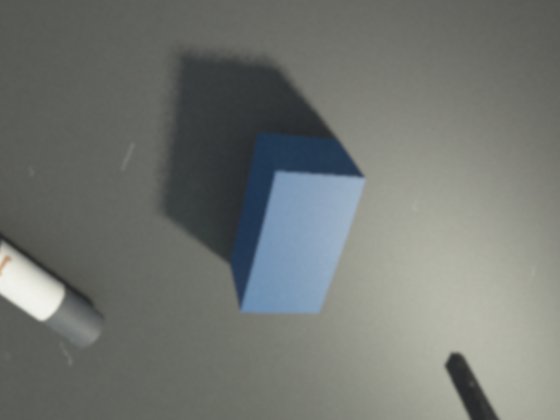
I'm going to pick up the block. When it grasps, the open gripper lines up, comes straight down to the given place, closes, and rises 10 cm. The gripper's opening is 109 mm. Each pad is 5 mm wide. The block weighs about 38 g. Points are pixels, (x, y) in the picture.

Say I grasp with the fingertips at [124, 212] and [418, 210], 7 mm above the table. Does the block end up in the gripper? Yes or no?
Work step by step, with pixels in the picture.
Way in: clear.
The fingers overlap it by 19 mm from their tips.
Width at the pads: 29 mm
Once gripped, the pads press on it head-on.
Weight: about 38 g
Center of mass: [291, 226], 2 mm horizontally from the middle of where it's gripped
The pads can hold that.
Answer: Yes
